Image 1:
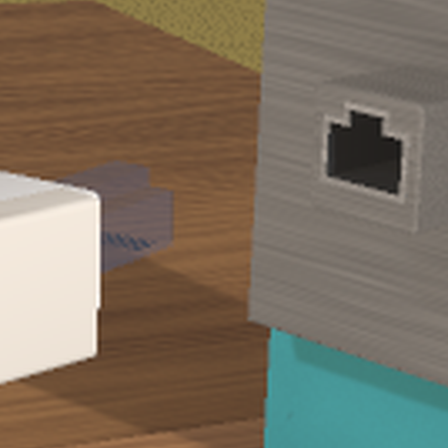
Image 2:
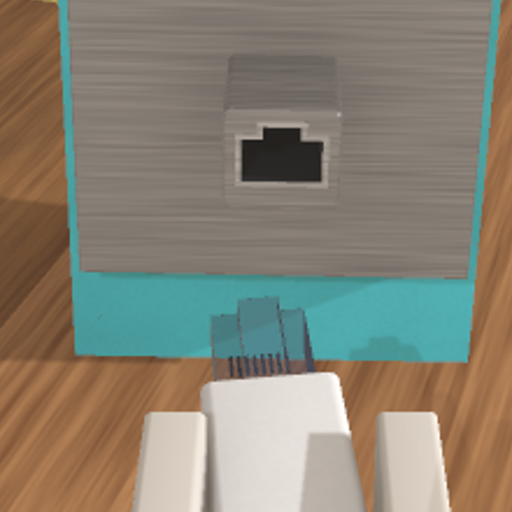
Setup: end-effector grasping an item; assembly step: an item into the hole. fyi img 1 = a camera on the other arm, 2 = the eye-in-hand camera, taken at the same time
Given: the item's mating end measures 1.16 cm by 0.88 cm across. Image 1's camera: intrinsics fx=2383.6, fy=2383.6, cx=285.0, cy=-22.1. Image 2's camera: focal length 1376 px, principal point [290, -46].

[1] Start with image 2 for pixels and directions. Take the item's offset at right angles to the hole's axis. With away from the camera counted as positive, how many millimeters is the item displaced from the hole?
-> 1 mm
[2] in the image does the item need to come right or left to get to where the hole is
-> right
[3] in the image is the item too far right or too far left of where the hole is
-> too far left
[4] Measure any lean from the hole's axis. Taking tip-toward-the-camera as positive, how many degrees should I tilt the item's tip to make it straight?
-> -2 degrees
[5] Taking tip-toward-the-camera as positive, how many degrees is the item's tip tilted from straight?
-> 2 degrees
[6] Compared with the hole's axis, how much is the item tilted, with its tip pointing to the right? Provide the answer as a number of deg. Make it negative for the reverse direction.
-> -7
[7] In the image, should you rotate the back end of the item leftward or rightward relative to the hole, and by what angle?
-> Leftward, 7°
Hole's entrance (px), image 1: [364, 158]
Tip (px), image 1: [133, 209]
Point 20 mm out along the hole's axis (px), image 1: [258, 182]
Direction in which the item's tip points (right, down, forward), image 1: [0.57, -0.15, 0.81]
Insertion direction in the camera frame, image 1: [0.66, -0.09, 0.74]
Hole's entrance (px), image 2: [281, 161]
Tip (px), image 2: [257, 331]
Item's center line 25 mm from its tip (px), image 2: [279, 487]
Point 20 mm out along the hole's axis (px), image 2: [280, 239]
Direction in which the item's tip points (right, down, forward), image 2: [-0.12, -0.43, 0.90]
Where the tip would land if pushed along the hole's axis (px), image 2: [263, 165]
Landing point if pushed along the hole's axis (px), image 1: [347, 160]
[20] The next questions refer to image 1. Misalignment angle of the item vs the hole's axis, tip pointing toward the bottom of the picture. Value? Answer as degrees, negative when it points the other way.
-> -5
